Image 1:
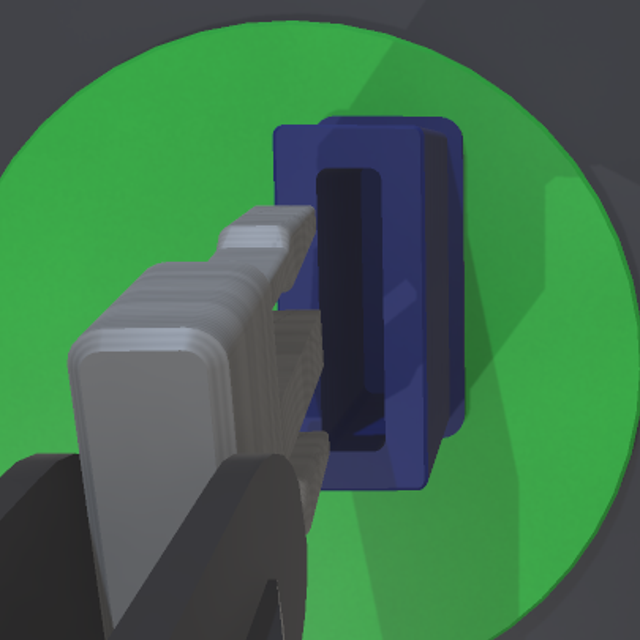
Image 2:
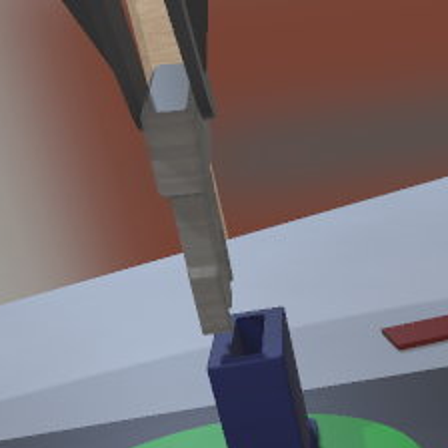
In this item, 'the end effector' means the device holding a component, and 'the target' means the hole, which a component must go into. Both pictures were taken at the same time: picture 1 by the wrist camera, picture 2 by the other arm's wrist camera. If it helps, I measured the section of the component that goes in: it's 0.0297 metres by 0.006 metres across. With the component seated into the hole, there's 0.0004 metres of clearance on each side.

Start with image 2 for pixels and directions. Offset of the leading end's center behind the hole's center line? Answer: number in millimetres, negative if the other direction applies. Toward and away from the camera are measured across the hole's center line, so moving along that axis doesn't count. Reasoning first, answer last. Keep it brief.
Image 2: leading end at (218, 304), hole at (248, 334)
Image 1: leading end at (292, 336), hole at (351, 311)
Let g be the gap along the axis, d the offset away from image 2's camera, and s the offset to the right in image 2
s ≈ -4.6 mm
In image 2 it looks 7.3 mm out along the axis: 0.96 g + 0.27 d = 7.3
In image 1 it looks -1.9 mm across the axis (down is positive): -0.83 d + 0.56 s = -1.9
Solving: g = 7.8 mm, d = -0.8 mm
Answer: -0.8
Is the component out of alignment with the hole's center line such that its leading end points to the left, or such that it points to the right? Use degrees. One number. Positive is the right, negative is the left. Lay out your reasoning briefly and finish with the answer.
Leading end at (218, 304)
30 mm back along its center line: (186, 161)
If it were straight, that would be at (181, 155)
The difference has a component of 3.8 px to the right
At about 5.21 px/mm, that's 3.8 / 5.21 = 0.7 mm
Its tail end leans asin(0.7 / 30) = 1° that way, so its leading end points to the left
Answer: -1
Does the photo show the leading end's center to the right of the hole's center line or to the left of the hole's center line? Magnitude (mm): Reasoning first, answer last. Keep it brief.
Leading end at (218, 304), hole at (248, 334)
Gap along the axis ≈ 7.8 mm
Pushed straight in, it lands at (227, 339)
Its miss has a component of 21.6 px to the left
Scale that way ≈ 4.64 px/mm
Offset = 21.6 / 4.64 = 4.7 mm
Answer: 4.7 mm left
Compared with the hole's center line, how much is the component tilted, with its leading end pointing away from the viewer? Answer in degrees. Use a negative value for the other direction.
12
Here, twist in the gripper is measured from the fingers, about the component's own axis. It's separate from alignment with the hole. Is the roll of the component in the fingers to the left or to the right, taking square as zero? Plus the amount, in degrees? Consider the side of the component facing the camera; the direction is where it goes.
1° left
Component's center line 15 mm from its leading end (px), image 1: (262, 399)
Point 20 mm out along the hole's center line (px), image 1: (312, 344)
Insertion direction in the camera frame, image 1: [-0.04, -0.11, 0.99]
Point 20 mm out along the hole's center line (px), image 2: (226, 241)
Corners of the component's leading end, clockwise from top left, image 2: (206, 278), (233, 276), (232, 332), (202, 335)
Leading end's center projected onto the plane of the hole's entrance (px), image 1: (308, 324)
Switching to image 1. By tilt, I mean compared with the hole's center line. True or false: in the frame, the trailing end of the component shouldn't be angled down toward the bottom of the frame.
True
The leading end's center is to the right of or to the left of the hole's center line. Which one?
Left
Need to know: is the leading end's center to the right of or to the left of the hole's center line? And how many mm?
4.5 mm left
